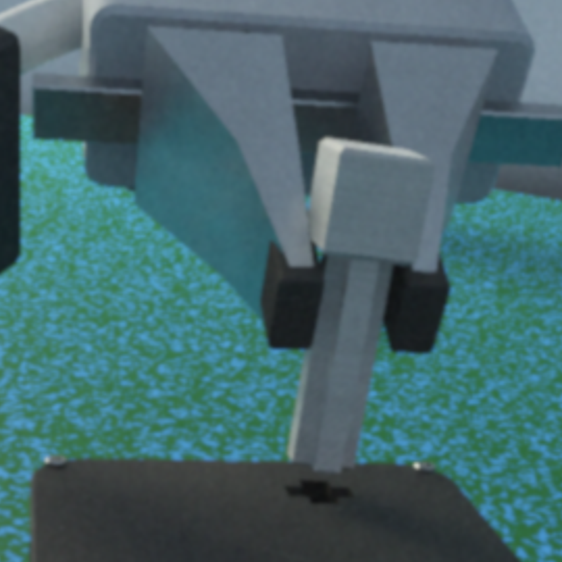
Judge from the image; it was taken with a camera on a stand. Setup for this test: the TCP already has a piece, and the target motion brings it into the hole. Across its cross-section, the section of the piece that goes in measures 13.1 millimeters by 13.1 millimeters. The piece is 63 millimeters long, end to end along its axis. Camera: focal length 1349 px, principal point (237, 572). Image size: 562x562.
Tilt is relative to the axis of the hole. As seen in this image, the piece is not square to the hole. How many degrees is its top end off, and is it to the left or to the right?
5 degrees, to the right
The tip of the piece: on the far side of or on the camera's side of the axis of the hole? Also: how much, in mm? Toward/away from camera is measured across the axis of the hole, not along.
Far side, 2.4 mm
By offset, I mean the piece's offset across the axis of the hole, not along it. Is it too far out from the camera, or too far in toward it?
Too far out from the camera, 2.4 mm.
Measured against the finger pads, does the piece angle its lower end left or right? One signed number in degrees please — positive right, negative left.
-5
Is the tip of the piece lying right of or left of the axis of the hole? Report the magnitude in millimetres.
Left, 0.5 mm
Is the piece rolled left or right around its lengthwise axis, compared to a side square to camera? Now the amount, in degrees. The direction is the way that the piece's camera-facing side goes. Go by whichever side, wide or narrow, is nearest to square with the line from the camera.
Right, 15°
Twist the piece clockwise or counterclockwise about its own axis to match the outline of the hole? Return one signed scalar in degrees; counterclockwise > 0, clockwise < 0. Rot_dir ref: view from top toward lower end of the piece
0
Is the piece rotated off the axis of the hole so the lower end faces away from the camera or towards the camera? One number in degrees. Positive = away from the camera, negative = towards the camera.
-2
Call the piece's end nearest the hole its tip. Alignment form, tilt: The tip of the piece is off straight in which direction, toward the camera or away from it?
The tip is off straight by 2° toward the camera.
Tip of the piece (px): (319, 464)
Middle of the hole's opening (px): (319, 491)
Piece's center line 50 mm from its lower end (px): (364, 220)
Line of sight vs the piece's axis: 73°
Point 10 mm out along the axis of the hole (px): (324, 445)
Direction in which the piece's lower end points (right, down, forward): [-0.15, 0.92, 0.37]
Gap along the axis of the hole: 5.1 mm
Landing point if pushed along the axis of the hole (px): (317, 487)
